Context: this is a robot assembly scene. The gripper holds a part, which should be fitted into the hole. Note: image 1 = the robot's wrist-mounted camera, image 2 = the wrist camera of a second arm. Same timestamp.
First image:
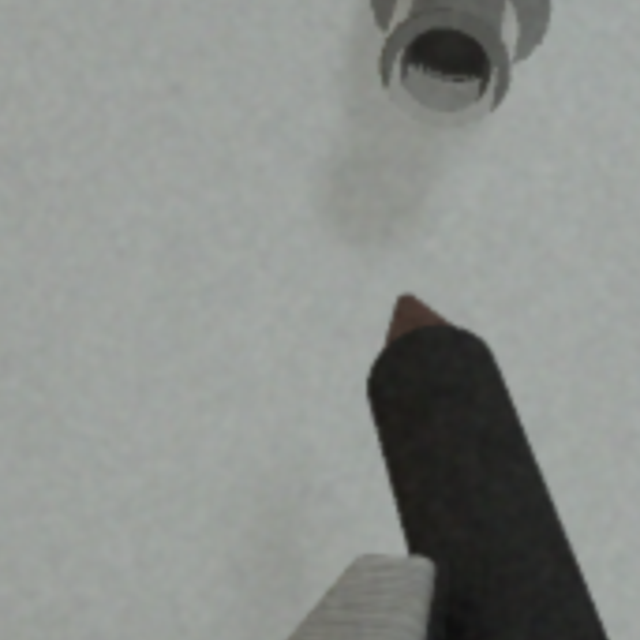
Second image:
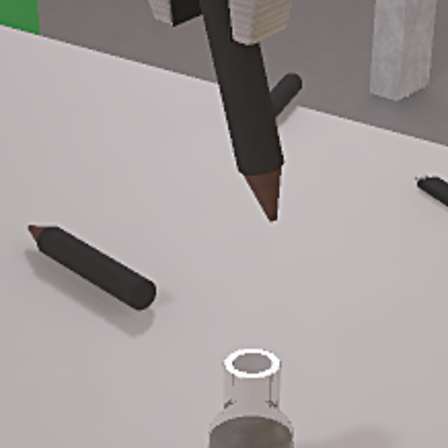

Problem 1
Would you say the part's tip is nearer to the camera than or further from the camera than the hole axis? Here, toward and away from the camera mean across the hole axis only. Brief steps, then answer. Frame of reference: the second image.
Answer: The second image: tip at (273, 220), hole at (252, 363)
The first image: tip at (406, 302), hole at (445, 70)
Let g be the gap along the axis, d the offset away from the second image's camera, and s the offset to the right in the second image
s ≈ 5.2 mm
In the second image it looks 41.2 mm out along the axis: 0.85 g + 0.53 d = 41.2
In the first image it looks 1.5 mm across the axis (right is positive): 0.75 d - 0.66 s = 1.5
Solving: g = 44.4 mm, d = 6.6 mm
So: further

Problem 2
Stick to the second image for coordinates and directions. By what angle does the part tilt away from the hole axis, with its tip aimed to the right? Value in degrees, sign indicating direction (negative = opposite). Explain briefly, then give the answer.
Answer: Tip at (273, 220)
30 mm back along its center line: (250, 117)
If it were straight, that would be at (275, 120)
The difference has a component of 25.1 px to the left
At about 3.66 px/mm, that's 25.1 / 3.66 = 6.9 mm
Its rear end leans asin(6.9 / 30) = 13° that way, so its tip points to the right
So: 13

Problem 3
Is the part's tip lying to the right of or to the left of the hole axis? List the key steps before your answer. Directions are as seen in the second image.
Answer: Tip at (273, 220), hole at (252, 363)
Gap along the axis ≈ 44.5 mm
Pushed straight in, it lands at (269, 352)
Its miss has a component of 17.2 px to the right
Scale that way ≈ 3.31 px/mm
Offset = 17.2 / 3.31 = 5.2 mm
So: right

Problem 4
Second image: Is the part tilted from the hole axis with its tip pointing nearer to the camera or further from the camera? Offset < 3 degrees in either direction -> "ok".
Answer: nearer
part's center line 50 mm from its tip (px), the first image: (507, 605)
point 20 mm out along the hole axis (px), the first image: (430, 136)
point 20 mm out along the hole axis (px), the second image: (253, 305)
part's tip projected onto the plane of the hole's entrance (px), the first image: (443, 128)
